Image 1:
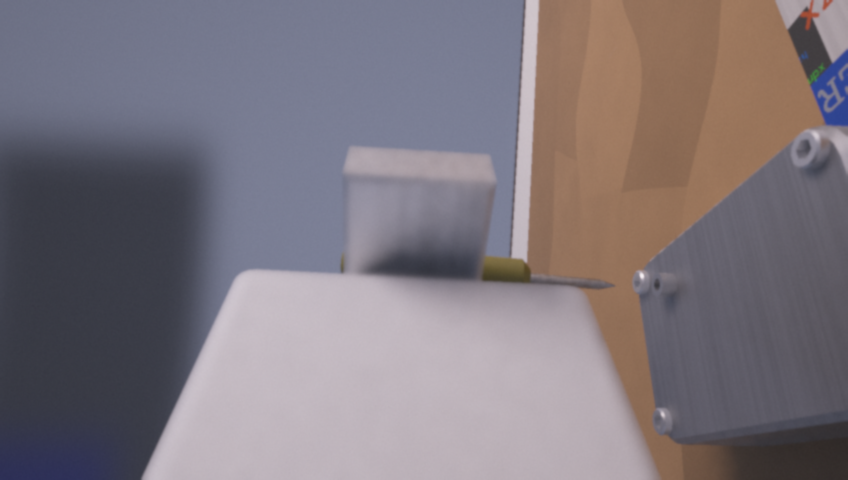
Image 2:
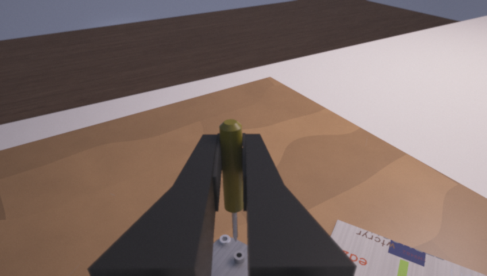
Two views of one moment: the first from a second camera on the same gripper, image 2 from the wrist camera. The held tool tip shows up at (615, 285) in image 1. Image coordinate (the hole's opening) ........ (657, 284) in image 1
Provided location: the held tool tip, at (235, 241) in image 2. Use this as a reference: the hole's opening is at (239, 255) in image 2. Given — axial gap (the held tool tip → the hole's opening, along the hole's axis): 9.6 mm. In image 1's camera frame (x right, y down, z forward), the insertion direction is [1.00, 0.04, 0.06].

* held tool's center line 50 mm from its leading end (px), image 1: (411, 268)
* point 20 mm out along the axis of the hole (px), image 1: (576, 281)
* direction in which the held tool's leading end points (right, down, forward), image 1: [1.00, 0.08, -0.03]
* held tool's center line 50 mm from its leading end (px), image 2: (231, 157)
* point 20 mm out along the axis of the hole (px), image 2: (238, 229)
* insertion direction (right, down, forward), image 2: [0.01, 0.83, 0.56]
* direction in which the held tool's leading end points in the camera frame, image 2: [0.02, 0.88, 0.48]
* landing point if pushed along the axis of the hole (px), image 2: (236, 253)
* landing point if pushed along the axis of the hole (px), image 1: (653, 287)
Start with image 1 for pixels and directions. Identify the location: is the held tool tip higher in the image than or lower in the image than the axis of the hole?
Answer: lower
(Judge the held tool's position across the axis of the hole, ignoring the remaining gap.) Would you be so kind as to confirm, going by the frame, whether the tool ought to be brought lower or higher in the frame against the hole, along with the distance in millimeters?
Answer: Higher, 0.7 mm
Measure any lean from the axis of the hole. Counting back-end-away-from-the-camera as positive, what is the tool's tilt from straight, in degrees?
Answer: 5 degrees
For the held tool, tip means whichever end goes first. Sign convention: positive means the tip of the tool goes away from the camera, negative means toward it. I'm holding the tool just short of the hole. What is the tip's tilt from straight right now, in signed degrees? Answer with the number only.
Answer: -5
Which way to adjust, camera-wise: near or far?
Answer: Near.
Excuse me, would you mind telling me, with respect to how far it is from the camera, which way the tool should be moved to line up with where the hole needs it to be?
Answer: Nearer the camera
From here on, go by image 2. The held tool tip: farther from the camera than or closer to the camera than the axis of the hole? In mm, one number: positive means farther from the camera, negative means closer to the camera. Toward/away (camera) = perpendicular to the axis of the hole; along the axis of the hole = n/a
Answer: 1.1
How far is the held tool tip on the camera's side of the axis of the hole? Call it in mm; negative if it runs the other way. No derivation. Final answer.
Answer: -1.1
